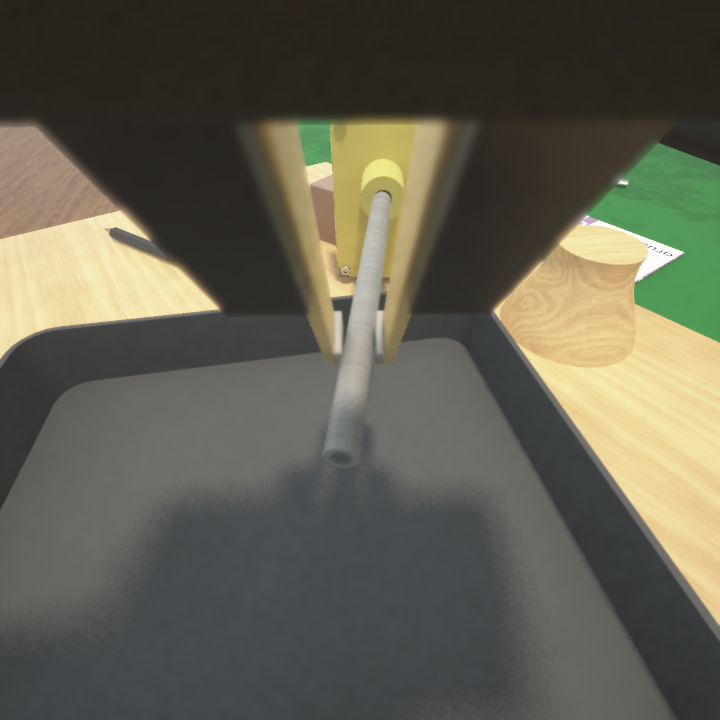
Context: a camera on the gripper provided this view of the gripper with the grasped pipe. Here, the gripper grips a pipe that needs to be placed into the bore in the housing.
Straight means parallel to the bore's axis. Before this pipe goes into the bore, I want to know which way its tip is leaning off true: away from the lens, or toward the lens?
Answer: Toward the lens
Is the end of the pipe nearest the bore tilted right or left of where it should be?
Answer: right
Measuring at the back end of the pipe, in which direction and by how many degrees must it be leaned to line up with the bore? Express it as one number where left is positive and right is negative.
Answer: -4°
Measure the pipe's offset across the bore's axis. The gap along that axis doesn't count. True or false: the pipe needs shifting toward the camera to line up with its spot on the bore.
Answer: False
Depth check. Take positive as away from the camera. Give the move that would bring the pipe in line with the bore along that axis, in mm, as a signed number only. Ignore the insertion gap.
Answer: +3.3
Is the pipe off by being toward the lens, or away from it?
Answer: Toward the lens, 3.3 mm.
